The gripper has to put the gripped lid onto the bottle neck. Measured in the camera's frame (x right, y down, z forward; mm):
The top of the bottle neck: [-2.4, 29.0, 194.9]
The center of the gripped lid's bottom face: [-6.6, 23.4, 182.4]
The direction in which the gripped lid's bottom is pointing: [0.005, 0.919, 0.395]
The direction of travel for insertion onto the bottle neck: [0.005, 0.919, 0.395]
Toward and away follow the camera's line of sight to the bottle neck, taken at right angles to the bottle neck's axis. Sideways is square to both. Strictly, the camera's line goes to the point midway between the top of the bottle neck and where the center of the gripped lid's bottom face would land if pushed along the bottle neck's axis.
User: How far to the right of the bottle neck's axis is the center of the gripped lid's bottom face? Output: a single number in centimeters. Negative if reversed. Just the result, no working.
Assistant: -0.4
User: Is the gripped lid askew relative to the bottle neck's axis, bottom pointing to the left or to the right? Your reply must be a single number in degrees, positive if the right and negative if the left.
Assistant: 0
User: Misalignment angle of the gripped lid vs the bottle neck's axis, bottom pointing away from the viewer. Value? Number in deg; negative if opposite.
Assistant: 0
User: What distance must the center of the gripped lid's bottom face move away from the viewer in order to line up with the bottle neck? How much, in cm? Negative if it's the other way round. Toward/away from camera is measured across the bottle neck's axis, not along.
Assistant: +0.9
